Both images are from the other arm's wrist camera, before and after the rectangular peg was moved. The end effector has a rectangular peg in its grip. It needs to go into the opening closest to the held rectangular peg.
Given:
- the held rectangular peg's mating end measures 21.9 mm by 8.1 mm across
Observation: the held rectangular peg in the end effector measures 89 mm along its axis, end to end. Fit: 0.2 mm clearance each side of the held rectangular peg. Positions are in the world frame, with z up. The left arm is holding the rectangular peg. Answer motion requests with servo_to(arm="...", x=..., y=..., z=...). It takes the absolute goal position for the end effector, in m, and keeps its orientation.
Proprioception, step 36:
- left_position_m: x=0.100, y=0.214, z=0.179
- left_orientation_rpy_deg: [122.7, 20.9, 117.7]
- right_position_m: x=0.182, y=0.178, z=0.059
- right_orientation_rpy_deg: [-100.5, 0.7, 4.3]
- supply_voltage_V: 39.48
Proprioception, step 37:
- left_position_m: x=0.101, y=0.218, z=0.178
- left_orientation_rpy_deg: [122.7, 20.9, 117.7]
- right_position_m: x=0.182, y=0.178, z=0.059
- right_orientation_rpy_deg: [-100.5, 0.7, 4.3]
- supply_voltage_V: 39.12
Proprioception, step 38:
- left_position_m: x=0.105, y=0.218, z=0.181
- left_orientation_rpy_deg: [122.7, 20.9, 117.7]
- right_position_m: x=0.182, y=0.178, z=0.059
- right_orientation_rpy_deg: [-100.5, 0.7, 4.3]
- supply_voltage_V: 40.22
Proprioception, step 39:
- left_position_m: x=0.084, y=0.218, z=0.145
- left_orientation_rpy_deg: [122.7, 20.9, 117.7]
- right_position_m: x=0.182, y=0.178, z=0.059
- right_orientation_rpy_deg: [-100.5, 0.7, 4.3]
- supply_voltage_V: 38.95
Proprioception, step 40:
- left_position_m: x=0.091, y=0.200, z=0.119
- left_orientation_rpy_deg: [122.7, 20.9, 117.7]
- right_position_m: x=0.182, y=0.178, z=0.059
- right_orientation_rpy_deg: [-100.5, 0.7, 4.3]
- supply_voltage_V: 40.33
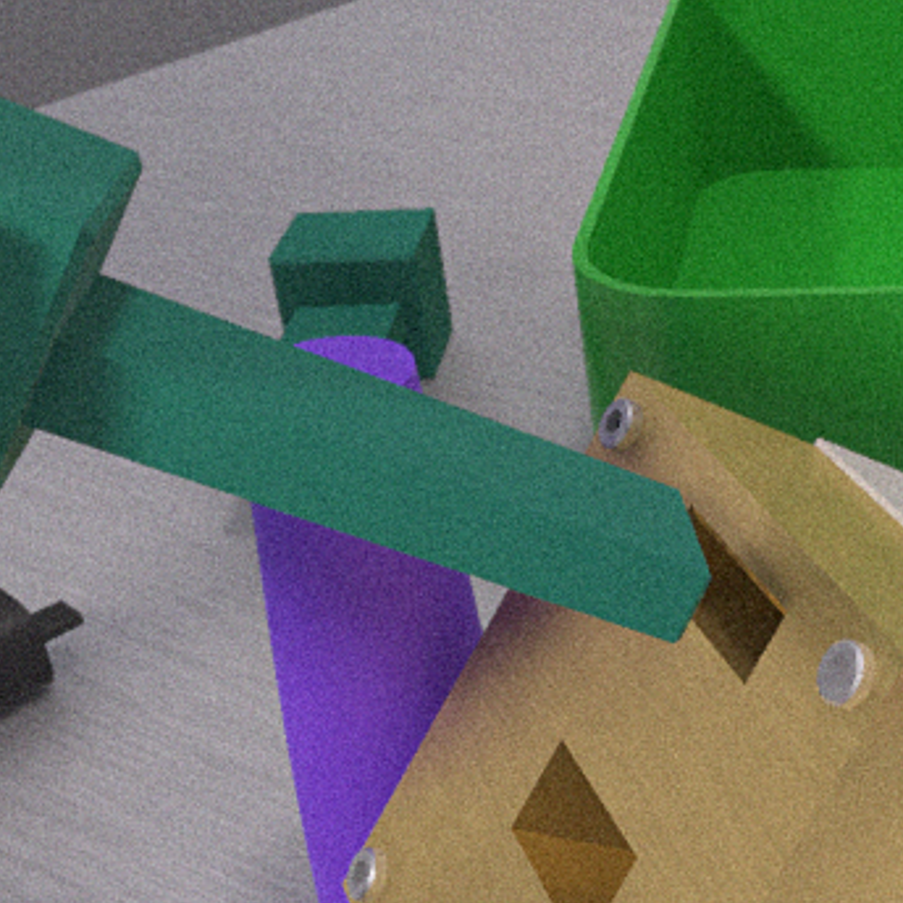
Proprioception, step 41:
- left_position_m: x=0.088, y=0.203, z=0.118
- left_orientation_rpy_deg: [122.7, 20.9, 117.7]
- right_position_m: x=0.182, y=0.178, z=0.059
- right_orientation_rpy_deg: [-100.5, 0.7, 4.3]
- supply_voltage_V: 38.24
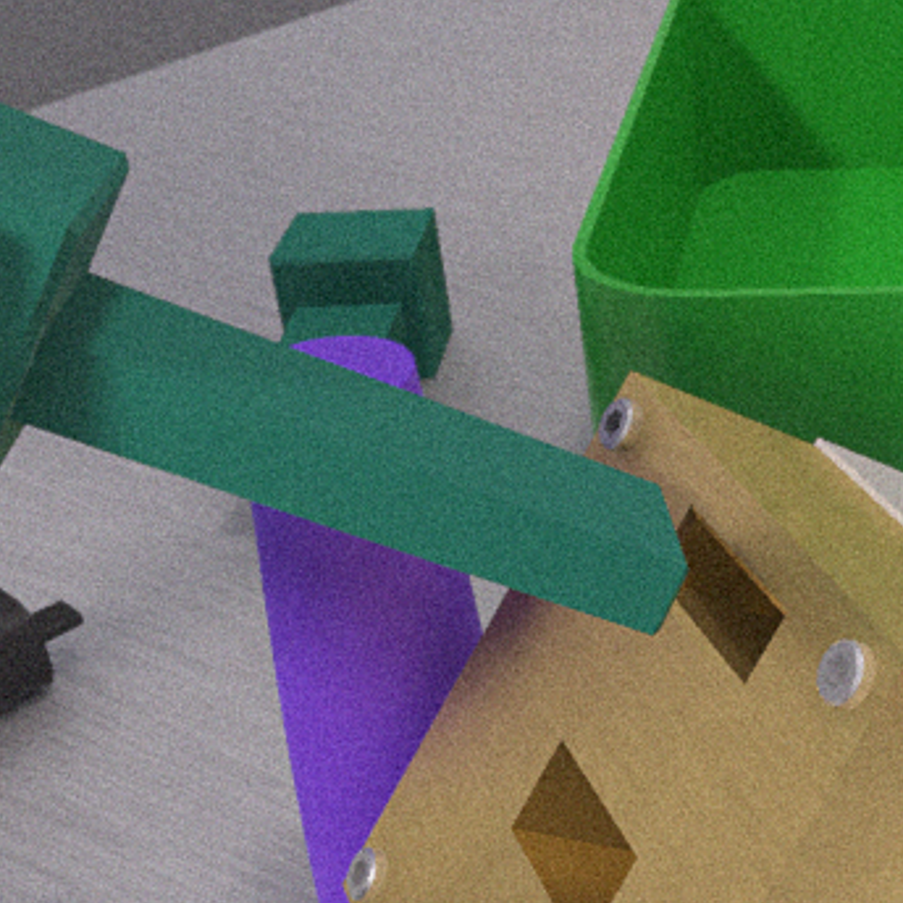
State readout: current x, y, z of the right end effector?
x=0.182, y=0.178, z=0.059

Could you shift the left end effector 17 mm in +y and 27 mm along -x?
servo_to(arm="left", x=0.061, y=0.220, z=0.118)

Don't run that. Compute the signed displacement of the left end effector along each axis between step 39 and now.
x=0.004, y=-0.015, z=-0.027

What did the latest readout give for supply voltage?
38.24 V
